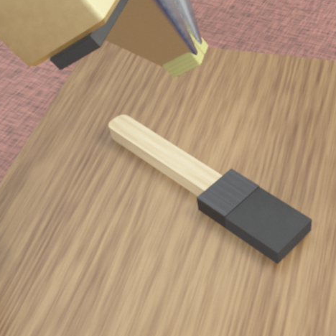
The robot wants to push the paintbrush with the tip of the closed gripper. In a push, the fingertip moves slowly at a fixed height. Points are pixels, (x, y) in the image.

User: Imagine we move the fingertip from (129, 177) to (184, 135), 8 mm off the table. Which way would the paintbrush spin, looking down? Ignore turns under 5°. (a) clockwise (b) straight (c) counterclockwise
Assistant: a

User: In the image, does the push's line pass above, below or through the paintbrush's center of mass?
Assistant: Above it

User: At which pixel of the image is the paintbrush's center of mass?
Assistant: (210, 186)

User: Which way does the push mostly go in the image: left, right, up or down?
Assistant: right
